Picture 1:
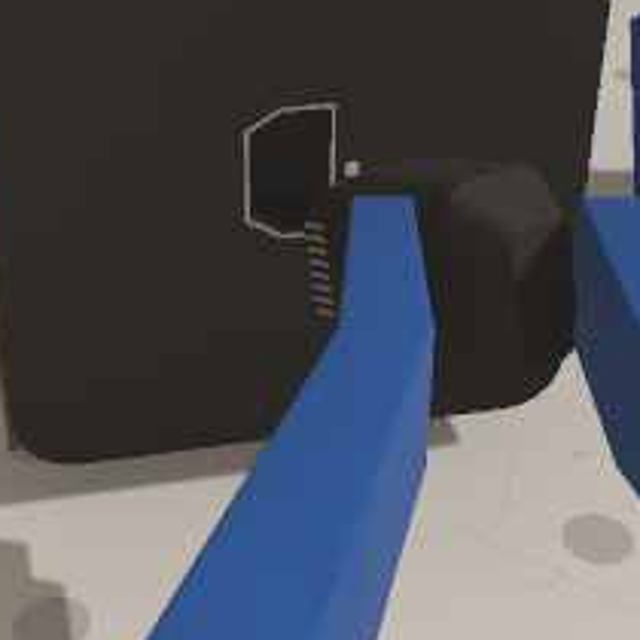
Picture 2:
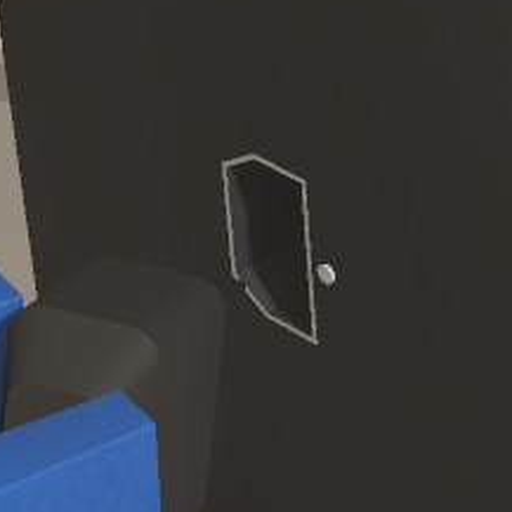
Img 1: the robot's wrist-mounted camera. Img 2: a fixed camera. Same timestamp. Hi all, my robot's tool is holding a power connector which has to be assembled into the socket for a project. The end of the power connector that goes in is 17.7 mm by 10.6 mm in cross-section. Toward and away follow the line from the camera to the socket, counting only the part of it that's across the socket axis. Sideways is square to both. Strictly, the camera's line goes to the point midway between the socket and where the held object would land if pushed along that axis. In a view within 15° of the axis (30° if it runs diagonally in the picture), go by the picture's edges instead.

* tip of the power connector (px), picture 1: [342, 256]
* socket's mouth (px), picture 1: [290, 174]
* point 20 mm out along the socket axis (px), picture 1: [323, 251]
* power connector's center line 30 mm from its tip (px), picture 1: [523, 289]
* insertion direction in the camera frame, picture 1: [-0.21, -0.50, 0.84]
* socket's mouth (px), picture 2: [268, 241]
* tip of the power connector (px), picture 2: [184, 357]
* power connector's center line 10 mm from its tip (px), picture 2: [146, 388]
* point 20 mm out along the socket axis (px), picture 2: [114, 331]
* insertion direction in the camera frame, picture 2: [0.72, -0.48, 0.50]
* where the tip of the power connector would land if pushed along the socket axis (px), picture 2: [296, 290]
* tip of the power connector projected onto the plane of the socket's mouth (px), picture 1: [316, 199]

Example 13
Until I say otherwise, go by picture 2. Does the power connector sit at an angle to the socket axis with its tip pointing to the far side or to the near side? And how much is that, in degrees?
far side, 32.4°
